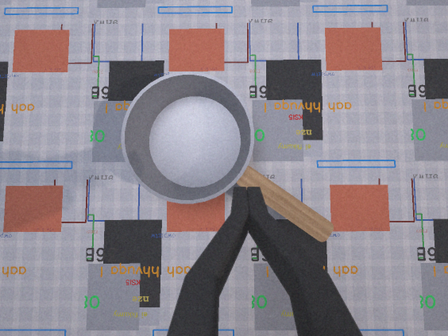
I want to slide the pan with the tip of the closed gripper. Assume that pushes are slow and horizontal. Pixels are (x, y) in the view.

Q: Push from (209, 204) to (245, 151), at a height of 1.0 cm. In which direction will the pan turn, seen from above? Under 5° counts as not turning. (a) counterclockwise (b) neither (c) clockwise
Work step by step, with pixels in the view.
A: In the view, it goes mostly up.
The center of mass is at (198, 143).
The push's line passes right of the center of mass.
Pushing up, right of the center of mass, turns it counterclockwise.
Answer: a
